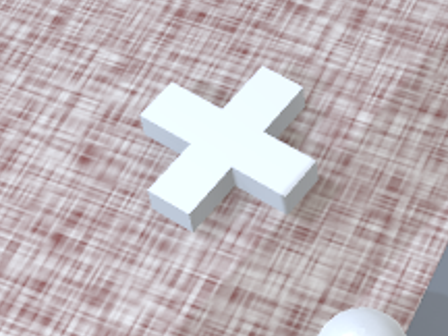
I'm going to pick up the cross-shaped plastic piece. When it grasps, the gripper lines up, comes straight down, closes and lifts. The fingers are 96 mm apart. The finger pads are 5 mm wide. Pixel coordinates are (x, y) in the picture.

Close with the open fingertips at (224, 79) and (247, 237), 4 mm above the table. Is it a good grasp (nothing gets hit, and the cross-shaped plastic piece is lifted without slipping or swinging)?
Yes.
